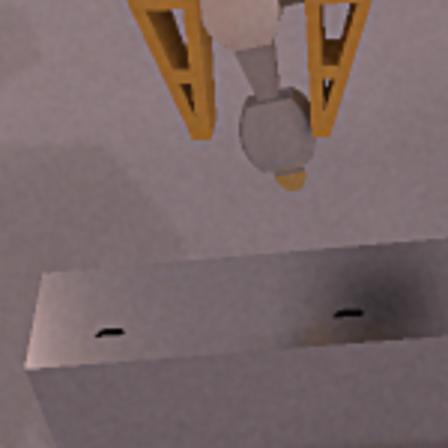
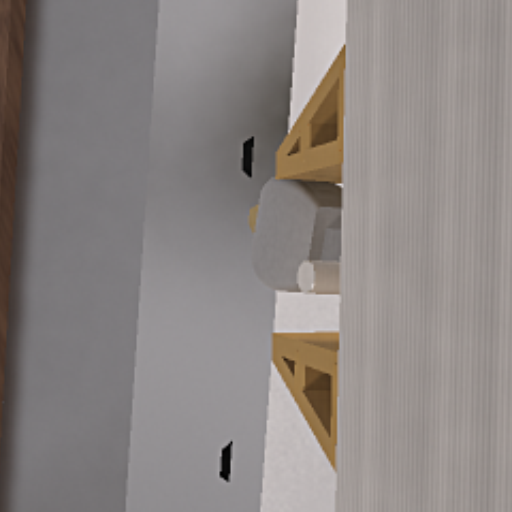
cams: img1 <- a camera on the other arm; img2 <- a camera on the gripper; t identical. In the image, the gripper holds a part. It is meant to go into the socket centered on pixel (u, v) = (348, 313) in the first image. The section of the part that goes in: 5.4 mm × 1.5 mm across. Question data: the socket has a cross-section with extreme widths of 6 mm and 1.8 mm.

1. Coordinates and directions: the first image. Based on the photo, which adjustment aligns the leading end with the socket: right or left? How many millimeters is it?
5.6 mm right

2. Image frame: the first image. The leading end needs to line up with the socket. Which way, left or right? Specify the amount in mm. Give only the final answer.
5.6 mm right

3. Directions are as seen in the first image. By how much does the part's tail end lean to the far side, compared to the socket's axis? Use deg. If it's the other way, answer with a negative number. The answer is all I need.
+14

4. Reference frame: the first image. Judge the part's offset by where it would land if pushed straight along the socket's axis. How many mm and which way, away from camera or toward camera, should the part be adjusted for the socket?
14.7 mm toward the camera.

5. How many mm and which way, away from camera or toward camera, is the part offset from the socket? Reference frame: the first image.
14.7 mm away from the camera.

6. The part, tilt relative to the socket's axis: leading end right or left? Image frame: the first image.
right
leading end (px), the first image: (295, 189)
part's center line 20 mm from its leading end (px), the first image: (264, 80)
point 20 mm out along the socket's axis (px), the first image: (335, 225)
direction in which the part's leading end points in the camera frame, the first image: [0.26, 0.75, 0.61]
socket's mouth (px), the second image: (247, 156)
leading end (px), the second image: (251, 215)
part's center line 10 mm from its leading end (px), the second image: (294, 232)
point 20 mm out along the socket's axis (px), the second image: (356, 161)
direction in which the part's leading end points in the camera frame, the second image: [-0.50, -0.21, 0.84]
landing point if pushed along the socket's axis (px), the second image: (164, 206)
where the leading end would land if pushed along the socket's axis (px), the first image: (308, 261)
